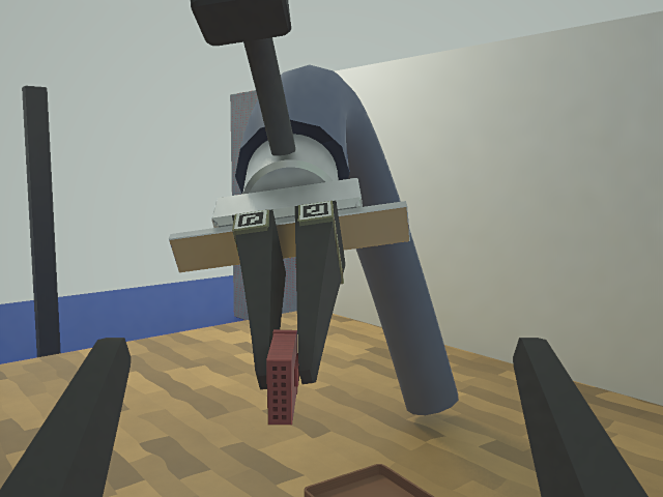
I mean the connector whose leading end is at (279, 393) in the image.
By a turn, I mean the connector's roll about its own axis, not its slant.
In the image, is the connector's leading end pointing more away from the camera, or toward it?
toward

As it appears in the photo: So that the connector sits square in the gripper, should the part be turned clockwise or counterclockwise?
counterclockwise
